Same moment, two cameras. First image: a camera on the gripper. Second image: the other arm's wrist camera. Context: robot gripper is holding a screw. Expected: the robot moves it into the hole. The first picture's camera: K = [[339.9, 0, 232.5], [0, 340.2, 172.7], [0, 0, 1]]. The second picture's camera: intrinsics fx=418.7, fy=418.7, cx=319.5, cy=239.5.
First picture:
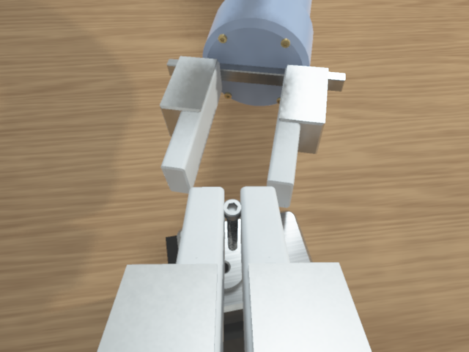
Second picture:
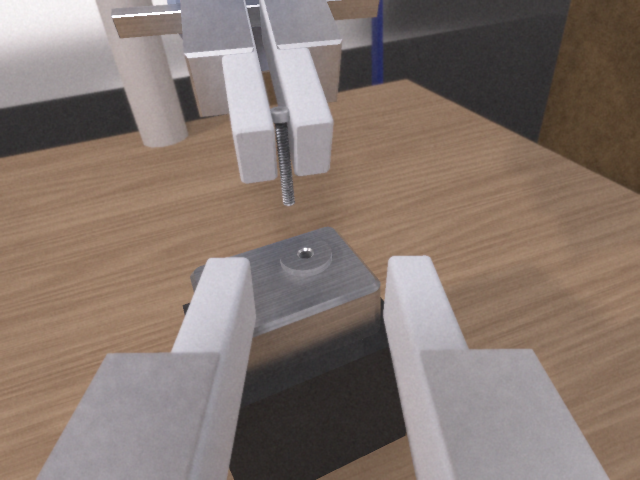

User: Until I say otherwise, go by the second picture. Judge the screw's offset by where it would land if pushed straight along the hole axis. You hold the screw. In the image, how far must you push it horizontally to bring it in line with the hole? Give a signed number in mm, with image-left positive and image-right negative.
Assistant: -3 mm

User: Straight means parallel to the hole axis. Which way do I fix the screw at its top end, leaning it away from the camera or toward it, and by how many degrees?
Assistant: Toward the camera, 3°

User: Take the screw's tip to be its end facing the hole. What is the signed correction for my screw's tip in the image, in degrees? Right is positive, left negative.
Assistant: 2°

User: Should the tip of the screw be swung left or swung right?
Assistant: It should be swung right.

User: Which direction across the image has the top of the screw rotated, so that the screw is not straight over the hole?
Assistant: Right
